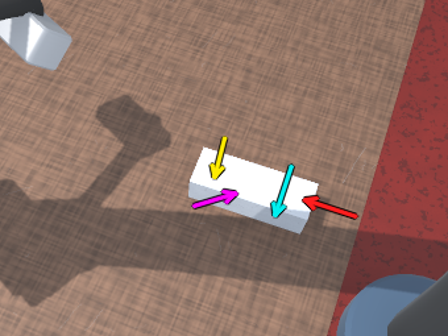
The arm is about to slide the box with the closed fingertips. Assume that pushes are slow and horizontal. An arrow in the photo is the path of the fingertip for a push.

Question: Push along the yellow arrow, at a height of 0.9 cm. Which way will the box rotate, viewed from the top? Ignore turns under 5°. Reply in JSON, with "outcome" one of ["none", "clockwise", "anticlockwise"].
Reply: {"outcome": "anticlockwise"}
